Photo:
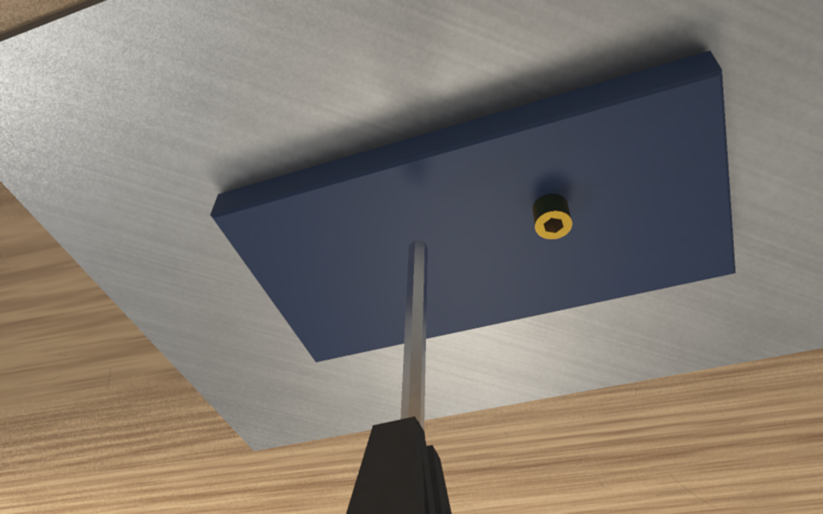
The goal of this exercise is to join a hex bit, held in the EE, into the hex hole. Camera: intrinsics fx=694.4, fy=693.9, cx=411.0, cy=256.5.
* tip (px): (418, 246)
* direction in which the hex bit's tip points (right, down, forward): [0.03, -0.69, 0.72]
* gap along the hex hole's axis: 4.4 mm
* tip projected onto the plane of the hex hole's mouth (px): (418, 229)
